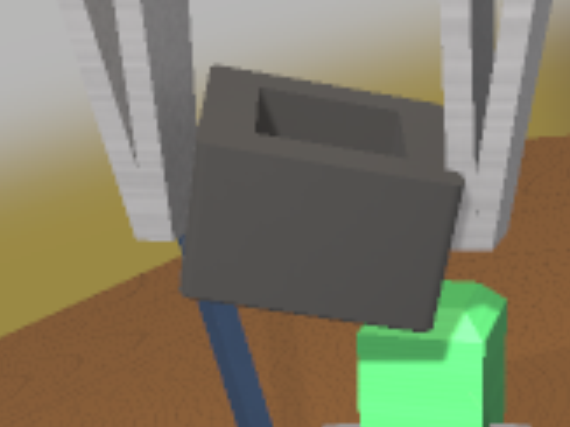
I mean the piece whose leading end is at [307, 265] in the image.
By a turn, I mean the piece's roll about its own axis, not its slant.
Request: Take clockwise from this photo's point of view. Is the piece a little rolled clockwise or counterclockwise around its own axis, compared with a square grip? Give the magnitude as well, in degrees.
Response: Counterclockwise, 18 degrees

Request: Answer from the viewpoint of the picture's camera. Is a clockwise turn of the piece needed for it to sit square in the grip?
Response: Yes
